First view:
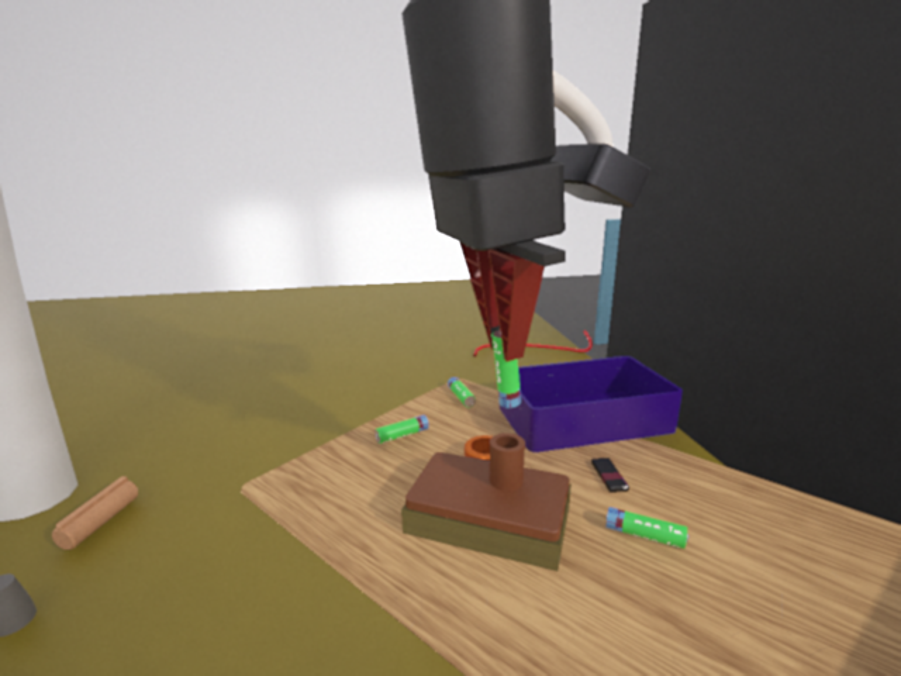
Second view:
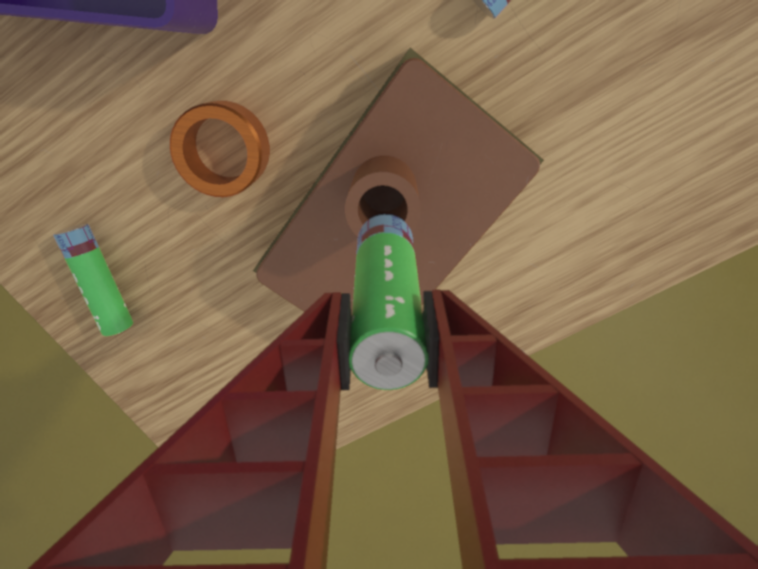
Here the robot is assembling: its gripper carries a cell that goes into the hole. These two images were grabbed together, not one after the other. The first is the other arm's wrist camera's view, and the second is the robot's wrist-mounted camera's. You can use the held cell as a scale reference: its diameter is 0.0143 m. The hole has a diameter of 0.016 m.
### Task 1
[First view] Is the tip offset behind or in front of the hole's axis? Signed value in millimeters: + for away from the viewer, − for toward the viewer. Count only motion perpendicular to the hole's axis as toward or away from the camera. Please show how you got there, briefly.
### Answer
The first view: tip at (509, 402), hole at (507, 442)
The second view: tip at (385, 239), hole at (382, 210)
Let g be the gap along the axis, d the offset away from the first view's camera, and s the offset to the right in the first view
s ≈ 0.8 mm
In the first view it looks 25.9 mm out along the axis: 0.85 g + 0.52 d = 25.9
In the second view it looks 1.2 mm across the axis (right is positive): -0.93 d + 0.37 s = 1.2
Solving: g = 31.1 mm, d = -1.0 mm
Answer: -1.0
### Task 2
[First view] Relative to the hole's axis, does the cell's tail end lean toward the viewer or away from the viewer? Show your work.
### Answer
If it were straight, the cell would be seen about 63° from end-on
It's seen about 59° from end-on
Its tail end leans 63 - 59 = 4° toward the viewer, so its tip points away from the viewer
Answer: toward
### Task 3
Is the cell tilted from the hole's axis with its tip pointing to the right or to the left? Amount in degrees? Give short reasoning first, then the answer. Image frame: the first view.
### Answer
Tip at (509, 402)
20 mm back along its center line: (507, 375)
If it were straight, that would be at (510, 374)
The difference has a component of 3.3 px to the left
At about 1.55 px/mm, that's 3.3 / 1.55 = 2.1 mm
Its tail end leans asin(2.1 / 20) = 6° that way, so its tip points to the right
Answer: right, 6 degrees
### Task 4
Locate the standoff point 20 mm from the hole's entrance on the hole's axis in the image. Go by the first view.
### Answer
(508, 416)
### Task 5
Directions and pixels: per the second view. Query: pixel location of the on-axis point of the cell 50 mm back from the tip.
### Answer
(388, 361)
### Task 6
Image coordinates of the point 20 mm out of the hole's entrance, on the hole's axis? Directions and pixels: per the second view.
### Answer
(381, 228)
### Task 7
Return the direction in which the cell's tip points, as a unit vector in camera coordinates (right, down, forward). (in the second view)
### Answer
[0.00, -0.51, 0.86]
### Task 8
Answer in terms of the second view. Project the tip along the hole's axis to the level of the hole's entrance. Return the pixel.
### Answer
(386, 209)
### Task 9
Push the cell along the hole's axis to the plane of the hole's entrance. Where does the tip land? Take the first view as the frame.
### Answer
(508, 442)
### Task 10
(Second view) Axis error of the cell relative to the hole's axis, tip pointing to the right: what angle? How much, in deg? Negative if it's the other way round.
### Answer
-1
